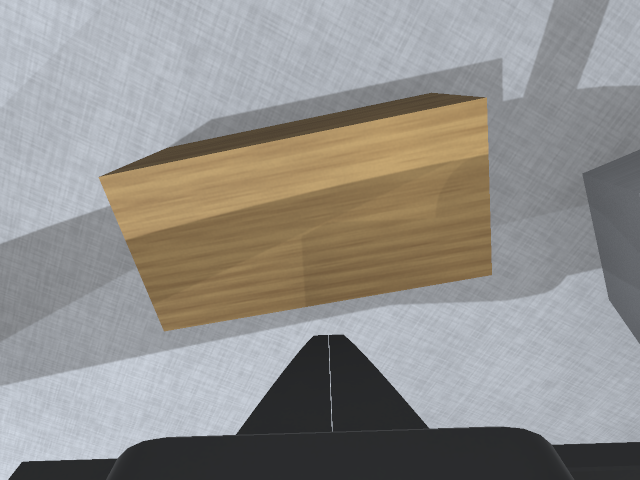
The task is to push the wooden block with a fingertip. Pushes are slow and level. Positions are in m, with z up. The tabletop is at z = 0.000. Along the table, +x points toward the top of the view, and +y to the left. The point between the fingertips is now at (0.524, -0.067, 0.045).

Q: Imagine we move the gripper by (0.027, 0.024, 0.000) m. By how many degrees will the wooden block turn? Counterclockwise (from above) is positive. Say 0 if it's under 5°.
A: -18

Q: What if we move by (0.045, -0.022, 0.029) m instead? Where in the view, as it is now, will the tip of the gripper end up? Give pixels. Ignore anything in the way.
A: (431, 257)

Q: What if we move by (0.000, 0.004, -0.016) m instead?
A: (316, 315)
